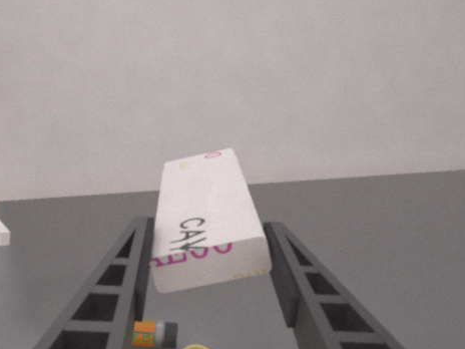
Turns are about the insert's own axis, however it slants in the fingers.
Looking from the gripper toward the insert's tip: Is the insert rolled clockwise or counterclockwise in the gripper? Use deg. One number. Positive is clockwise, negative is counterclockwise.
-15.7
